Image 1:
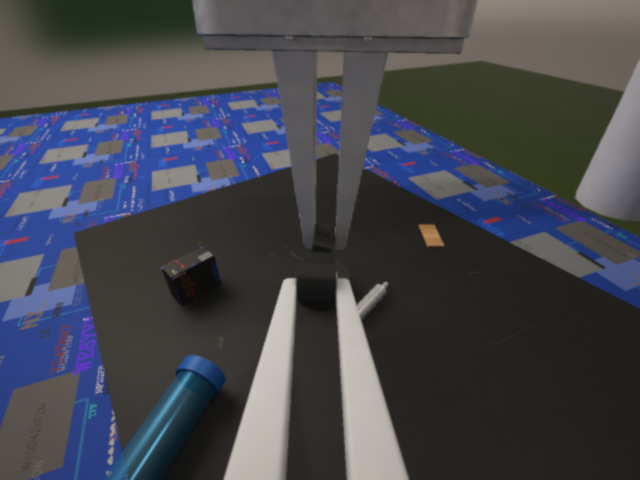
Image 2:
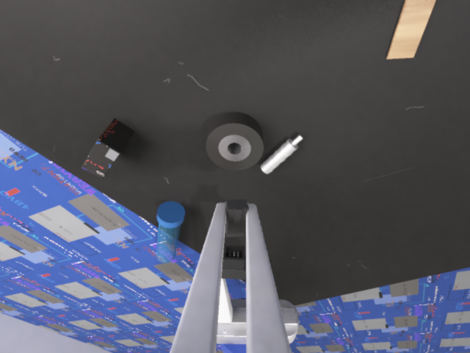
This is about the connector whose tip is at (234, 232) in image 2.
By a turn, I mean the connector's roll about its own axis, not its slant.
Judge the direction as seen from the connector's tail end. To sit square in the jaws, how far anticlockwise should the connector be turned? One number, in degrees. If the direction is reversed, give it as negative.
-11
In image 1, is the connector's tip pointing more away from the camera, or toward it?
toward
